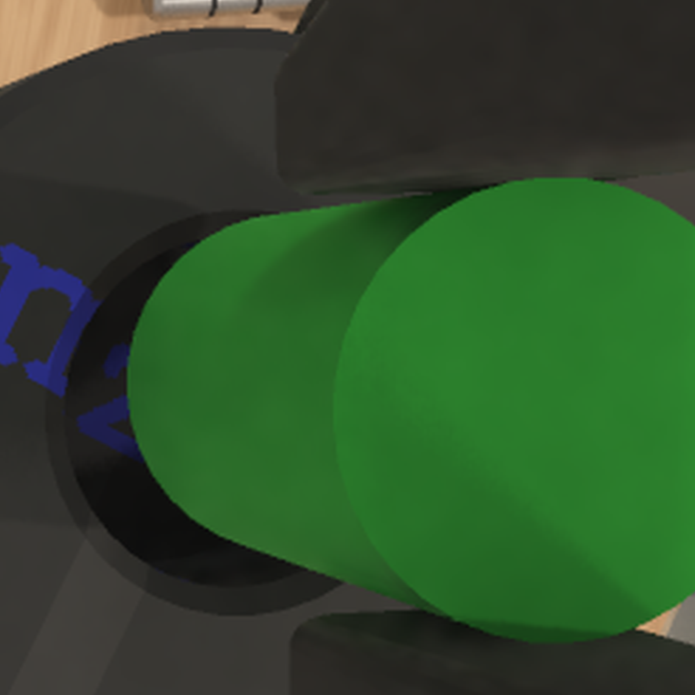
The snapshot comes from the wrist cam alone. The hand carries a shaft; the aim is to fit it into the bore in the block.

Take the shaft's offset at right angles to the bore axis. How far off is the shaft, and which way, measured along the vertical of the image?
2.4 mm toward the top
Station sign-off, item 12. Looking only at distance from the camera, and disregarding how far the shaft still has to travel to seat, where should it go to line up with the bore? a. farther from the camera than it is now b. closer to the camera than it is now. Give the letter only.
b
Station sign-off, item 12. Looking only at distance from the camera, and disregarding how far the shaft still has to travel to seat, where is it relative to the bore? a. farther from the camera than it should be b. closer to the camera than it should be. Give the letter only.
a
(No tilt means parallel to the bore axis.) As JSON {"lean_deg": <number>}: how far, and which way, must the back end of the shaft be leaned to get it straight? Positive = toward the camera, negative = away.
{"lean_deg": -3}
